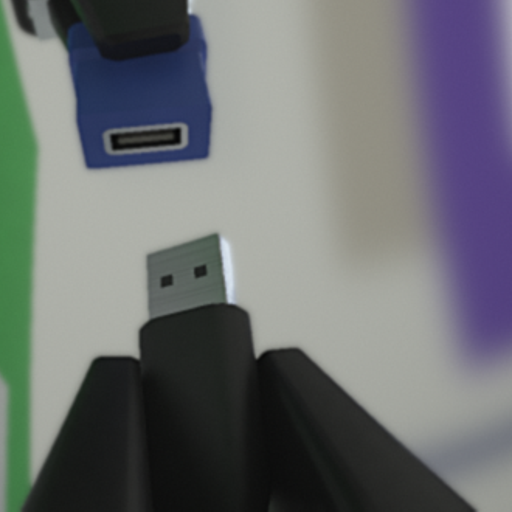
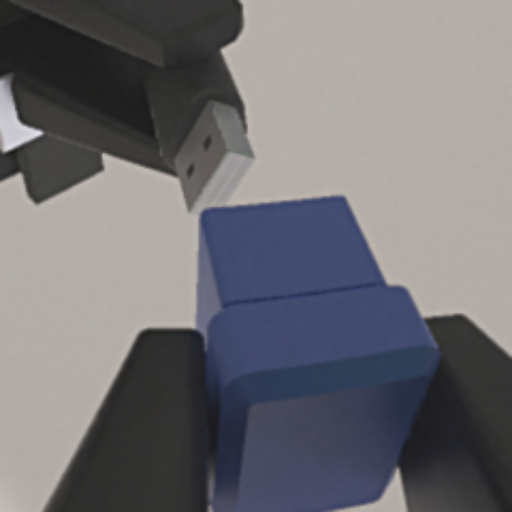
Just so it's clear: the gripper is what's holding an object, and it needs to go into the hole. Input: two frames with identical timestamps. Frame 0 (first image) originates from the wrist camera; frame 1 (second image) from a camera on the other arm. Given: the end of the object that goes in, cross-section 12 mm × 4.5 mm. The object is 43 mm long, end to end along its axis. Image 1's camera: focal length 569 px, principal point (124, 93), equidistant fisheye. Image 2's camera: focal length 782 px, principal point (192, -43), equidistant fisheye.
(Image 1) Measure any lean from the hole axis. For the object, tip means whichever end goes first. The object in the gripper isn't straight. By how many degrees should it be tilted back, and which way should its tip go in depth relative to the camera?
3°, tip toward the camera
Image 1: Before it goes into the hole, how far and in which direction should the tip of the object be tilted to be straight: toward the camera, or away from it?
3° toward the camera
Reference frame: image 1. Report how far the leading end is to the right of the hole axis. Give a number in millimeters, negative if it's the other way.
4
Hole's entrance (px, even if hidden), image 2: (267, 280)
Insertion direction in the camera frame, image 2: [0.14, 0.37, -0.92]
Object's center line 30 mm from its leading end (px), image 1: (202, 446)
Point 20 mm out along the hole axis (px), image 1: (156, 239)
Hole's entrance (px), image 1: (146, 139)
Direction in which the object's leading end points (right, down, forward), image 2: [0.19, 0.41, -0.89]
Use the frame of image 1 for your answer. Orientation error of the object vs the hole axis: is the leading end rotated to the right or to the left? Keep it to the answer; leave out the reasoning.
Right
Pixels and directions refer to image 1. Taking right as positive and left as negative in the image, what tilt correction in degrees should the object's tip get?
-2°
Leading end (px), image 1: (187, 248)
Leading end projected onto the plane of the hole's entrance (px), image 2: (255, 308)
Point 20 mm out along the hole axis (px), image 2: (233, 172)
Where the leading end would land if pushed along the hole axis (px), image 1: (171, 133)
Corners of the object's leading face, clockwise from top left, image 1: (144, 253), (218, 230), (229, 243), (158, 265)
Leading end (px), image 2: (221, 186)
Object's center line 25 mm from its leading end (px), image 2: (187, 86)
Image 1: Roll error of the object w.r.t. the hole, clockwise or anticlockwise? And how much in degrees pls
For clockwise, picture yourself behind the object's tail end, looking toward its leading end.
Anticlockwise, 25 deg
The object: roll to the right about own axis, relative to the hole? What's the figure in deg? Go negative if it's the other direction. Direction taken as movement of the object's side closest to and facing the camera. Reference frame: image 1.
-25
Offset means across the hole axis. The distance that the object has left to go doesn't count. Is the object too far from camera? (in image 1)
No
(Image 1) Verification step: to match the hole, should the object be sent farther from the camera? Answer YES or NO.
YES
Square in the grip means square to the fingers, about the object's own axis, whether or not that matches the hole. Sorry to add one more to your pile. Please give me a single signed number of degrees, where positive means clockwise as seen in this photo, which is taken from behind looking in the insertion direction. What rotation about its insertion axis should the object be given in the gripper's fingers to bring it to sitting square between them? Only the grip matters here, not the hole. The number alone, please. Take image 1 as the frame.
30
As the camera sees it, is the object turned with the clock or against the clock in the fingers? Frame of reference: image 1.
against
